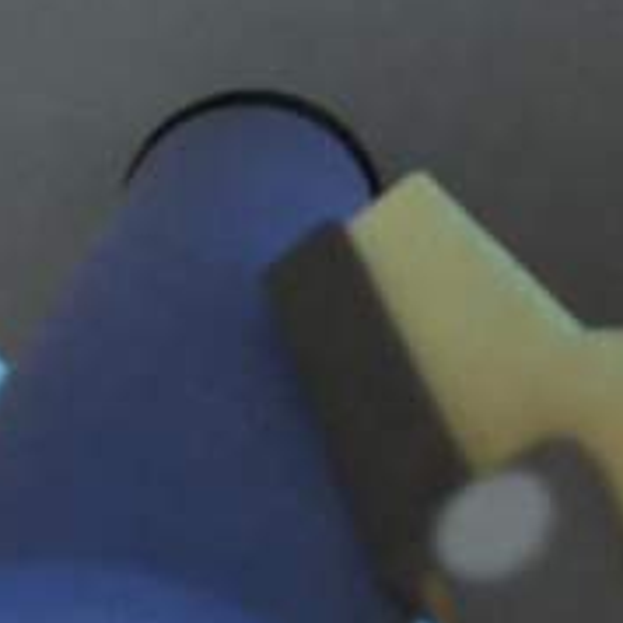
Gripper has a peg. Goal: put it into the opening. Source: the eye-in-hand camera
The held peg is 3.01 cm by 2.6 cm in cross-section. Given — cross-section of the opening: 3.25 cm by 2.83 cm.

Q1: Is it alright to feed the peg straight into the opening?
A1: Yes. It's lined up and straight, so slide it straight in.
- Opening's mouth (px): [249, 219]
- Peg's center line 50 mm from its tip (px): [212, 365]
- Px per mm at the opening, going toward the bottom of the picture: 9.1
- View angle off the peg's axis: 13°
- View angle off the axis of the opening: 13°
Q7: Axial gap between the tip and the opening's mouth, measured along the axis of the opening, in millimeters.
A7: Unclear when looking along the axis: about 0 to 18 mm. A side view would help.
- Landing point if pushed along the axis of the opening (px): [248, 221]
